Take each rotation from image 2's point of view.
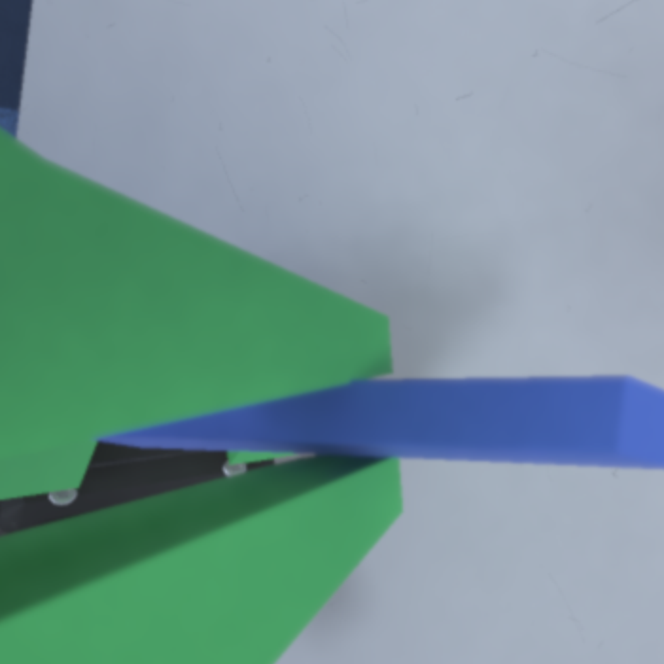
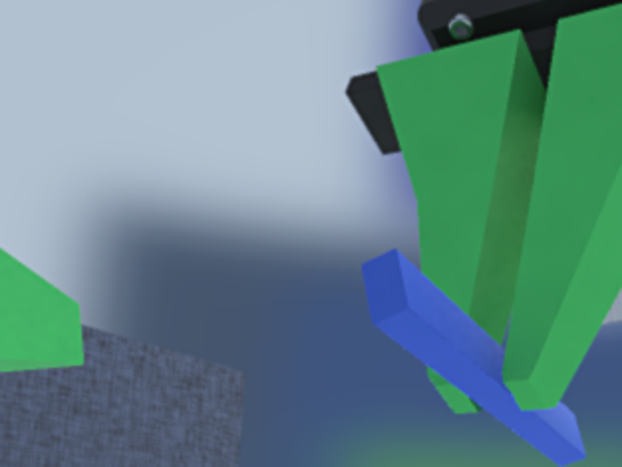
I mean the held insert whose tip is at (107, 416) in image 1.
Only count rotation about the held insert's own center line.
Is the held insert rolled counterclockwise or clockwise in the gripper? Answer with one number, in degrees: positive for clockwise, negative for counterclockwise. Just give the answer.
-19.1
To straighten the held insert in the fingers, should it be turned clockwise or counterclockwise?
Clockwise
